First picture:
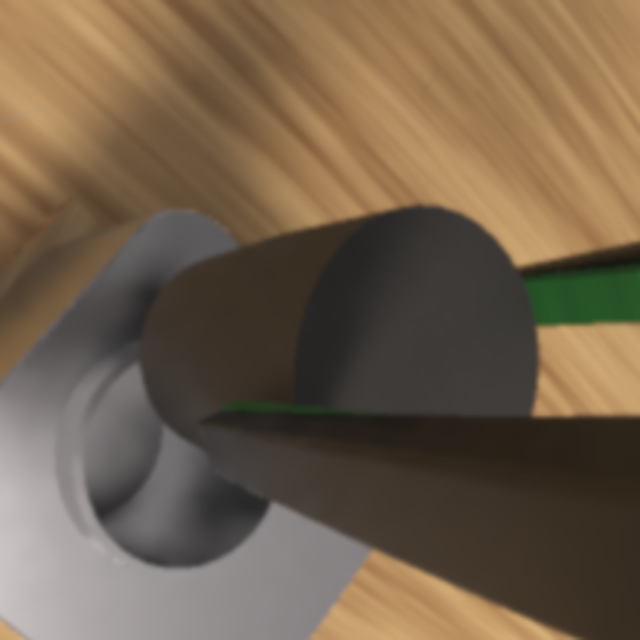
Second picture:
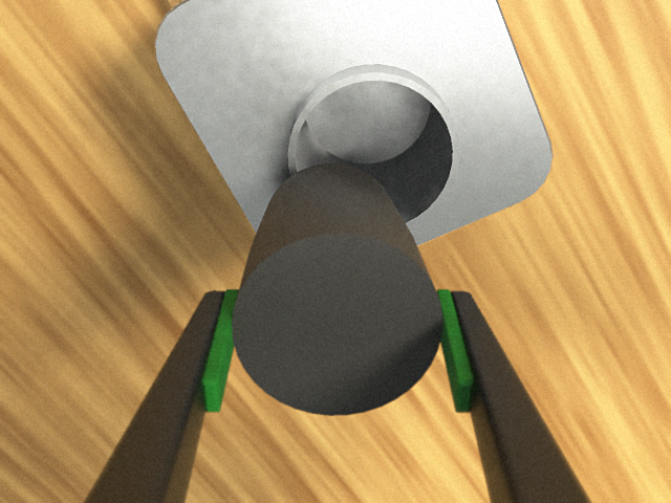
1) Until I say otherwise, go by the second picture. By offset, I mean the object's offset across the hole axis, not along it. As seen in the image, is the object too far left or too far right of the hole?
Too far left
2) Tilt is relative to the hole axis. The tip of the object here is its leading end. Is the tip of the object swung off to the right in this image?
No.
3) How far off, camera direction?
11.4 mm too far from the camera.
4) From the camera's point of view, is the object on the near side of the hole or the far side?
The far side.
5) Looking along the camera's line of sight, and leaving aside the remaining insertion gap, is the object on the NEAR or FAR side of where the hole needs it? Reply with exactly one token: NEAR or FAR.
FAR
